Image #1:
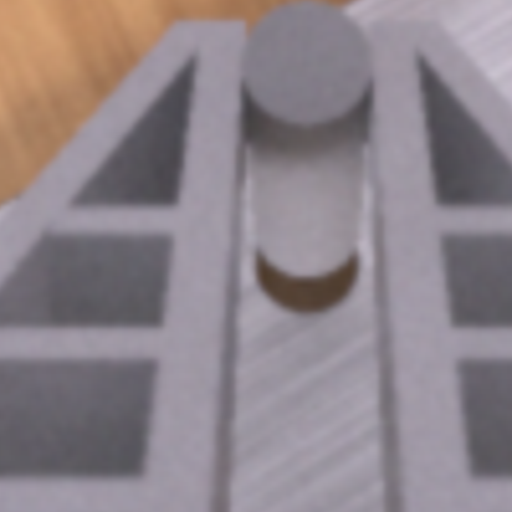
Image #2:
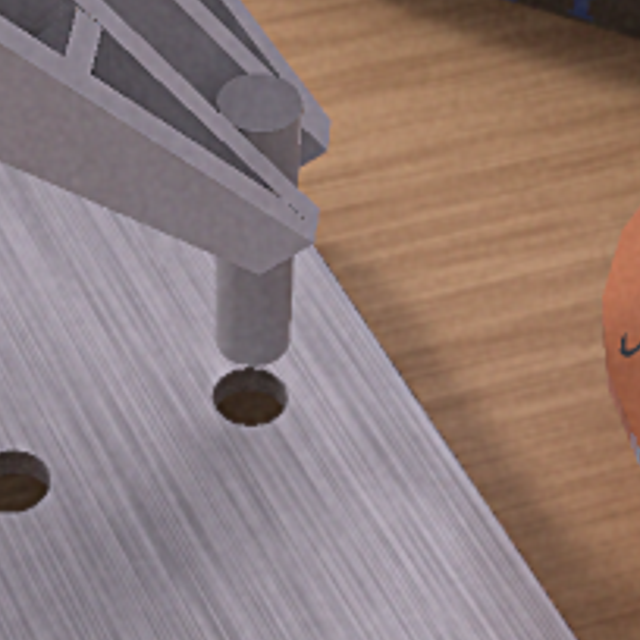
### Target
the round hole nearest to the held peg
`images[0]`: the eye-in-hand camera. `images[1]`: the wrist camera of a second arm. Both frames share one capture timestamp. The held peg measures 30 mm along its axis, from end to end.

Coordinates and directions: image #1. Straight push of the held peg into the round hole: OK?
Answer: Yes. It's lined up and straight, so push it straight in.
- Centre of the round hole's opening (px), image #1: (306, 261)
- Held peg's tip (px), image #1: (307, 224)
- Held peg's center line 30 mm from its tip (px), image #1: (307, 64)
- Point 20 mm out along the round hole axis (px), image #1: (306, 173)
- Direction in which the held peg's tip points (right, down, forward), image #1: [0.00, 0.36, 0.93]
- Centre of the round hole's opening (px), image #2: (250, 396)
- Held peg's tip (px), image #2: (252, 337)
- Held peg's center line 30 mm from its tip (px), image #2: (259, 105)
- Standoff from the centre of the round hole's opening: 9 mm
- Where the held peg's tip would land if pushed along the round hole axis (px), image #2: (250, 396)
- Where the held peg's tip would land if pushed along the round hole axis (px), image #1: (307, 261)
